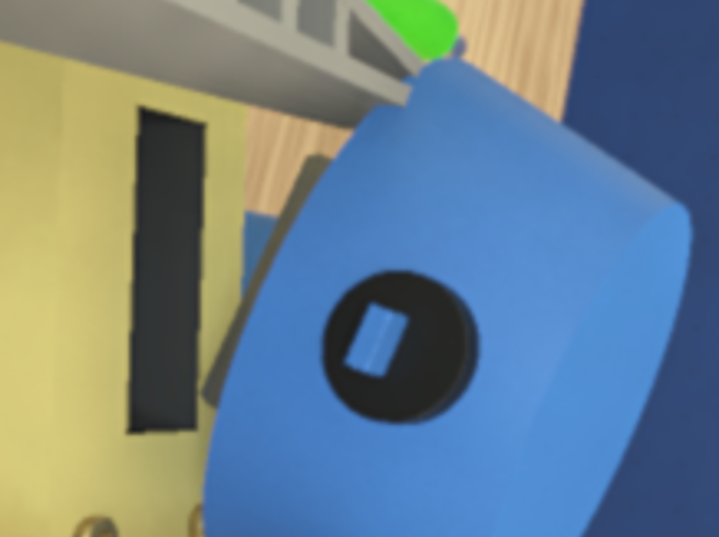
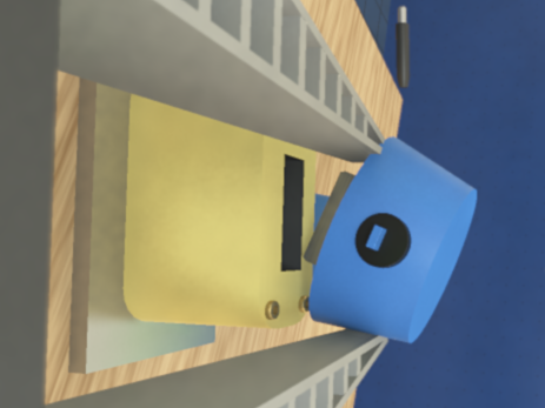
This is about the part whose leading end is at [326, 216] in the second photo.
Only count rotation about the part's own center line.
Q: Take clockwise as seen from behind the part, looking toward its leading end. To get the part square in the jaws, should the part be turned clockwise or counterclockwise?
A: Counterclockwise
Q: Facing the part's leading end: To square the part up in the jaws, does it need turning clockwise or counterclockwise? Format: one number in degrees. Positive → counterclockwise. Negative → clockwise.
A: -6
